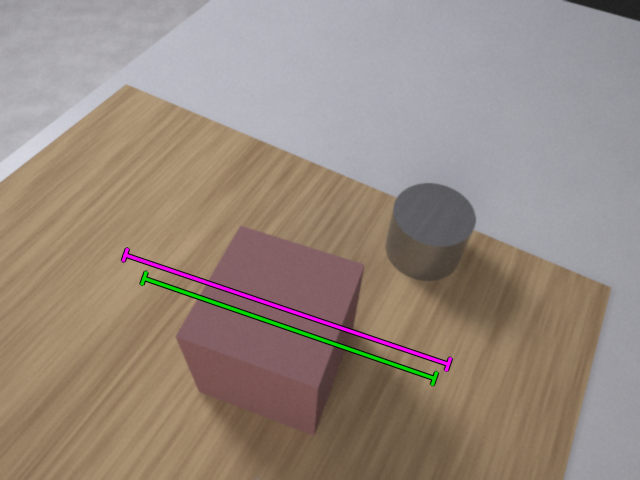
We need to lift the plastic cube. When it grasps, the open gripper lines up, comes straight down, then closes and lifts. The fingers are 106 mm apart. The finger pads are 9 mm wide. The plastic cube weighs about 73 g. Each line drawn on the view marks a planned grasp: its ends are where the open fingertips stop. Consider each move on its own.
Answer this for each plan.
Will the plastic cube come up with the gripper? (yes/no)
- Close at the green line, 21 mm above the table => yes
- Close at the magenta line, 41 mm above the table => yes
